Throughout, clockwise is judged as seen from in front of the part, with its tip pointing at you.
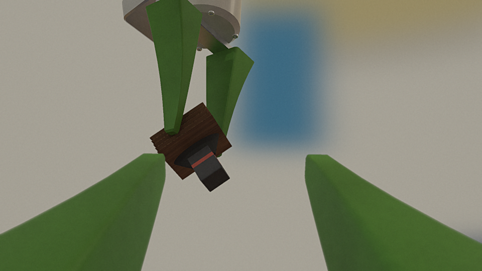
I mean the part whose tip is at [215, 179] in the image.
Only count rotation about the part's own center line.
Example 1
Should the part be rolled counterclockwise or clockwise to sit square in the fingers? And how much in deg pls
16° counterclockwise
